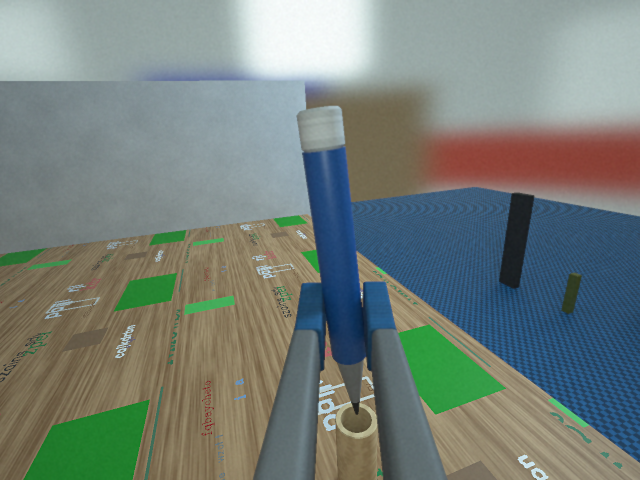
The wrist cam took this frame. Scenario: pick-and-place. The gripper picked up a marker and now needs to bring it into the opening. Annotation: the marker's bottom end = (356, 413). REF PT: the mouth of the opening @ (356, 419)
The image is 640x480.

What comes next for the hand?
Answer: Swing the marker's back end 5° to the right, pivoting on its leading end. Shift the marker 9 mm away from the viewer. Then push it straight in.
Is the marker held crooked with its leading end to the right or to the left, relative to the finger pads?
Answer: right
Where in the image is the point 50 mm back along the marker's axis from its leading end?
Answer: (344, 315)
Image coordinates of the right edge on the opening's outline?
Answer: (371, 419)
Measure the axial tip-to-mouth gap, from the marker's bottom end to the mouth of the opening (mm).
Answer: 13 mm
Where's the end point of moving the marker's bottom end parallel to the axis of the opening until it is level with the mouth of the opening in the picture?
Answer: (357, 435)
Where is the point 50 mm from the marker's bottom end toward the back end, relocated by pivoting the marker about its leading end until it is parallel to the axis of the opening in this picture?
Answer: (355, 314)
